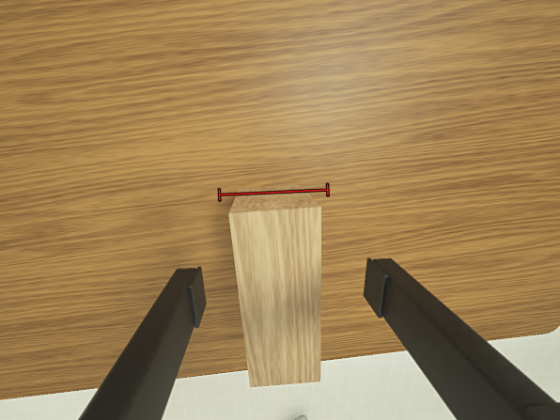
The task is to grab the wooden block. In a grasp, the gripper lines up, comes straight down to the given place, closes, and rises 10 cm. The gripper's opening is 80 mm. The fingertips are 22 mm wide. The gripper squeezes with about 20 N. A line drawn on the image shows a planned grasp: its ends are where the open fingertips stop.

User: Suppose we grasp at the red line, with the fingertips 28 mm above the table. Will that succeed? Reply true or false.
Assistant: true
